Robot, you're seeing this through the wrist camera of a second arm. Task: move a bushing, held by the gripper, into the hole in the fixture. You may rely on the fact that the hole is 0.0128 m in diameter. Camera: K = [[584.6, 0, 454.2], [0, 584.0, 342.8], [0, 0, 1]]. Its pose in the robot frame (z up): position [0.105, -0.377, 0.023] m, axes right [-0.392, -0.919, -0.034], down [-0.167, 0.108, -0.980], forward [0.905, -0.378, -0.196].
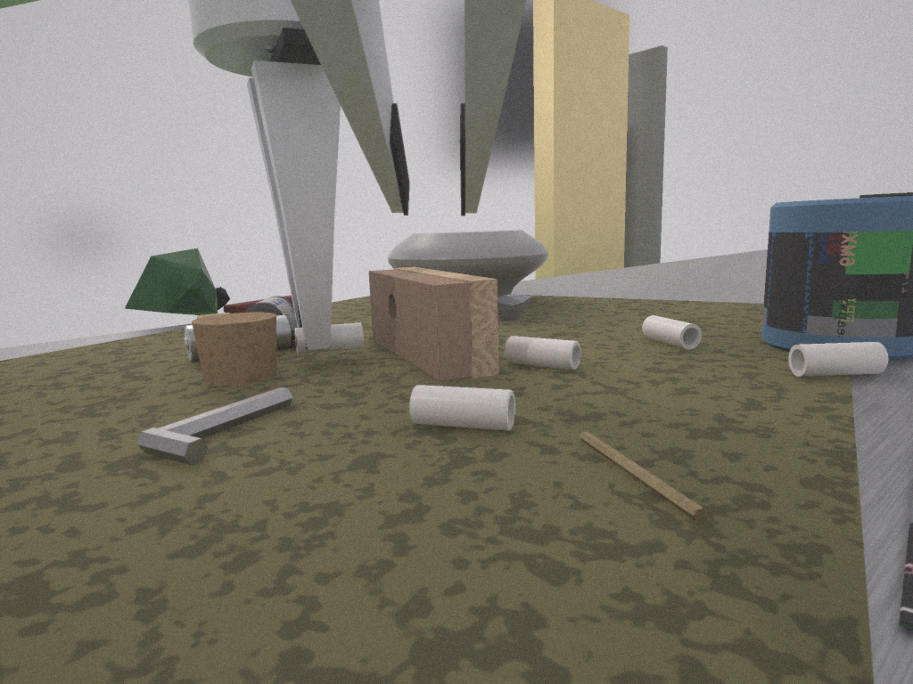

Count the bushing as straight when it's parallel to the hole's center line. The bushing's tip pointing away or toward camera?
toward
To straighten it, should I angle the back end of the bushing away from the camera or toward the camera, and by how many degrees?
Toward the camera, 5.1 degrees
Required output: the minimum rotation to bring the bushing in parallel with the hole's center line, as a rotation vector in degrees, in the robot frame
[0, 0, 5]
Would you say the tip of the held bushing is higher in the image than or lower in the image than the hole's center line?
lower
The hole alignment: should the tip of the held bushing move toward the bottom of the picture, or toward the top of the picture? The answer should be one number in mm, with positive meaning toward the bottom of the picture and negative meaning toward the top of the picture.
-12.2
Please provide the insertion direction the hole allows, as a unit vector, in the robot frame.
[0.00, -1.00, 0.00]
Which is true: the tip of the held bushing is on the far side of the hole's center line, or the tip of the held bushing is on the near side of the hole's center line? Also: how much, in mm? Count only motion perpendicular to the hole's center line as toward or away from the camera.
1.7 mm to the far side
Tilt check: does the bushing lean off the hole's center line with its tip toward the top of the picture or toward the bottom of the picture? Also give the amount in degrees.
0.8 degrees down
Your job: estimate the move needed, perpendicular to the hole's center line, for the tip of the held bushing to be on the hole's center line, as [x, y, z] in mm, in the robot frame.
[0.2, 0.0, 12.3]
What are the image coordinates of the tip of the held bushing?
[361, 335]
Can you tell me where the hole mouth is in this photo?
[392, 307]
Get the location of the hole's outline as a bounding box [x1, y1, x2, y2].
[388, 294, 396, 320]
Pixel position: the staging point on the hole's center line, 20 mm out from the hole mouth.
[351, 310]
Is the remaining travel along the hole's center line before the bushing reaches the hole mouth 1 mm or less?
no
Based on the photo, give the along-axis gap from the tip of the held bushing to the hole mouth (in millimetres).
16.1
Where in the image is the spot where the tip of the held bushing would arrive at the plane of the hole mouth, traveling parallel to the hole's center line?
[393, 332]
